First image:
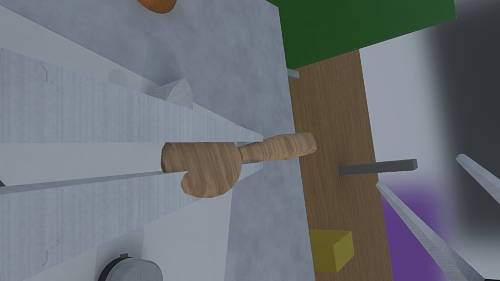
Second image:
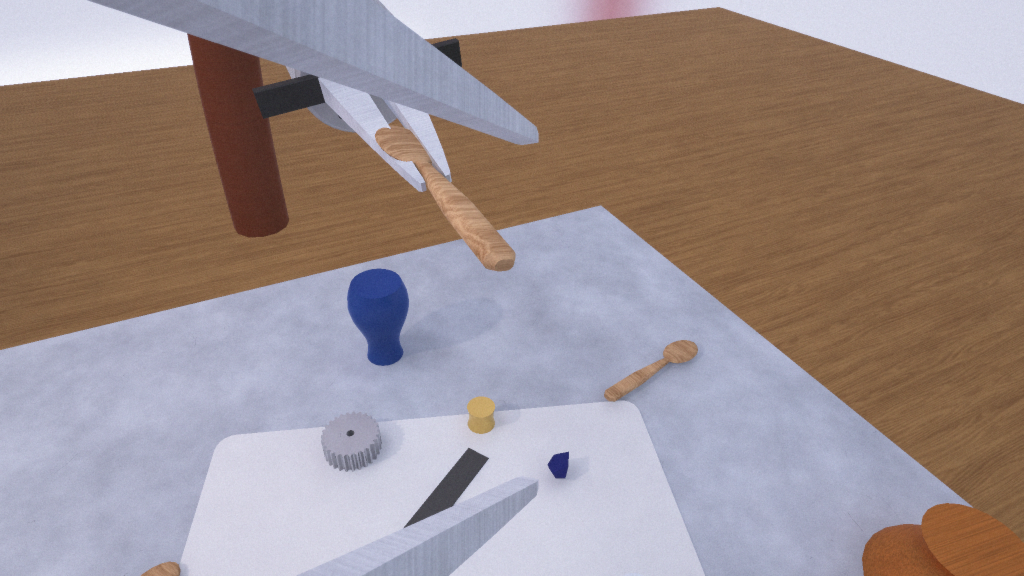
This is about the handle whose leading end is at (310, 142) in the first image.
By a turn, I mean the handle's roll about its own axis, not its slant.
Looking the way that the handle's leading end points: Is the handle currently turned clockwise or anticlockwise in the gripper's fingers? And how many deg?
Anticlockwise, 20 degrees
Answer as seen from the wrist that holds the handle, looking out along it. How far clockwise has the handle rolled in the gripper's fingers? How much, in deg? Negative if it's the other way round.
-20
